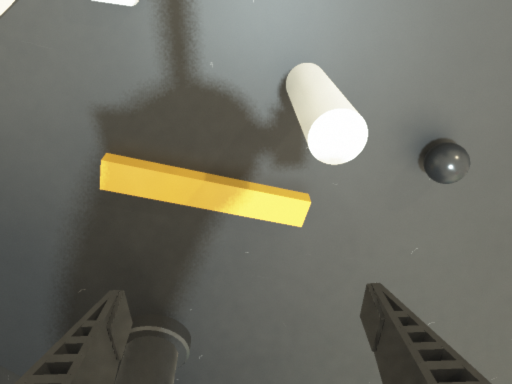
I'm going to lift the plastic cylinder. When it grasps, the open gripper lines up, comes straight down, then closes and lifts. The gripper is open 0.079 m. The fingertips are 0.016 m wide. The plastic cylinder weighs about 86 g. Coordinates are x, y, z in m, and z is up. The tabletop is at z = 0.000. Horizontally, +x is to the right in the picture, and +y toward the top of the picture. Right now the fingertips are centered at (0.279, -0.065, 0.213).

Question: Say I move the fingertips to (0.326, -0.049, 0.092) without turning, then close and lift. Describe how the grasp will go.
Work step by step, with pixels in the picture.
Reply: Open fingertips: (255, 127) and (386, 126)
Their height above the table: 0.092 m
Way in: clear.
The fingers overlap it by 0.022 m from their tips.
Width at the pads: 0.032 m
Once gripped, the pads press on it head-on.
Weight: about 86 g
Center of mass: (318, 105), 0.002 m horizontally from the middle of where it's gripped
The pads can hold that.
Answer: It's held firmly, and lifts cleanly.

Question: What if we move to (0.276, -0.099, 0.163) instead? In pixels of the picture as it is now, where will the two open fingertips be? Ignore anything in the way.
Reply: (160, 274) and (317, 270)

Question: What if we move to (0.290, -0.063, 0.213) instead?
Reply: (160, 301) and (394, 294)

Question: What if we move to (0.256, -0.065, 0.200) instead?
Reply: (74, 280) and (291, 274)

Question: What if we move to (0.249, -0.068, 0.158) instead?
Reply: (95, 221) and (265, 217)
